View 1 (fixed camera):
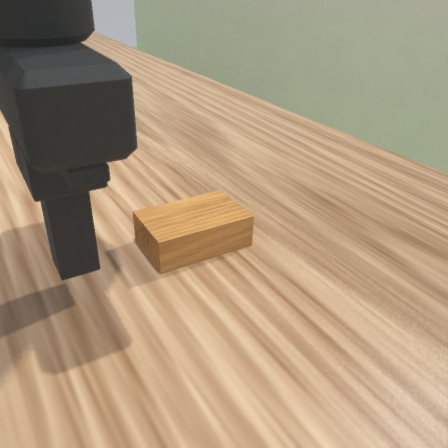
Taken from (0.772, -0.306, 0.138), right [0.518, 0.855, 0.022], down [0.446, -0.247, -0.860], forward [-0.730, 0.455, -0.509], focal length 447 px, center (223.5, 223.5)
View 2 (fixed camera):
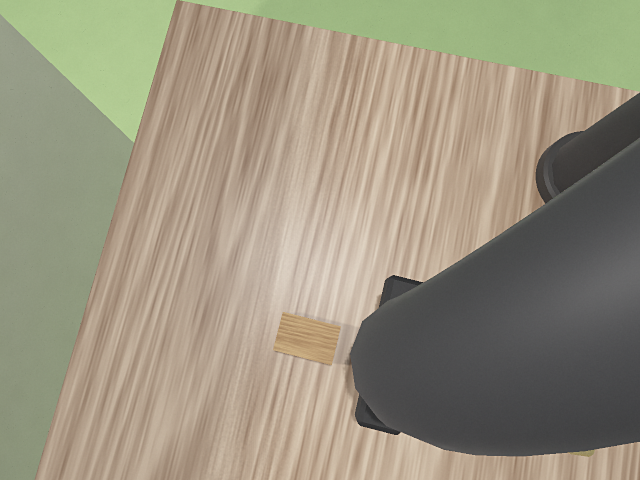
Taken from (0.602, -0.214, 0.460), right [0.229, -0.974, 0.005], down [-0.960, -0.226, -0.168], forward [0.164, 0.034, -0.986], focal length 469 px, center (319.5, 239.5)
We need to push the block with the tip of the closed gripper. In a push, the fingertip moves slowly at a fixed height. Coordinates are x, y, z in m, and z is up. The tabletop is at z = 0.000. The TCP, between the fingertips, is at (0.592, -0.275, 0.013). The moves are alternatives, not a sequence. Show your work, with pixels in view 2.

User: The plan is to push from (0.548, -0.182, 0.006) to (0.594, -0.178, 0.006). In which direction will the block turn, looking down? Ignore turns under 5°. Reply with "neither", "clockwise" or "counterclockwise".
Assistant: Center of mass: (307, 337)
Path: (271, 368) to (278, 319)
Looking along the push, its line passes 0.030 m left of the center of mass.
Pushing on the left turns it clockwise.
Answer: clockwise

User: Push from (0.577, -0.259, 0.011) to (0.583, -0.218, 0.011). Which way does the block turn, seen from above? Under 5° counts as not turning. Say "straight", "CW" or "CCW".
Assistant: Center of mass: (307, 337)
Path: (358, 358) to (316, 341)
The line of the push goes through the center of mass.
That leaves almost no lever to turn it.
Answer: straight

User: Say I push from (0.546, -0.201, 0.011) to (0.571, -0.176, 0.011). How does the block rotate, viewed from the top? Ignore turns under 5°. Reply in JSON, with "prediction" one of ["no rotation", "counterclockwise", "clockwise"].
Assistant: Center of mass: (307, 337)
Path: (289, 376) to (270, 343)
Looking along the push, its line passes 0.032 m left of the center of mass.
Pushing on the left turns it clockwise.
Answer: {"prediction": "clockwise"}

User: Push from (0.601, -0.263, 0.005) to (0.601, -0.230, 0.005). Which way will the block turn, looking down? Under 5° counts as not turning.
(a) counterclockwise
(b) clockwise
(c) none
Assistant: Center of mass: (307, 337)
Path: (366, 333) to (333, 324)
Looking along the push, its line passes 0.018 m right of the center of mass.
Pushing on the right turns it counterclockwise.
Answer: a

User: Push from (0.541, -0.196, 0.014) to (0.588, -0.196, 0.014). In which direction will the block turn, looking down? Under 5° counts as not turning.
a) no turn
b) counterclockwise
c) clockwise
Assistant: Center of mass: (307, 337)
Path: (282, 381) to (295, 330)
Looking along the push, its line passes 0.012 m left of the center of mass.
Pushing on the left turns it clockwise.
Answer: c

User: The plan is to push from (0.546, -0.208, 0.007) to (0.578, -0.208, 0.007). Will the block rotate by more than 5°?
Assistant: Center of mass: (307, 337)
Path: (296, 378) to (305, 344)
The line of the push goes through the center of mass.
That leaves almost no lever to turn it.
Answer: No.
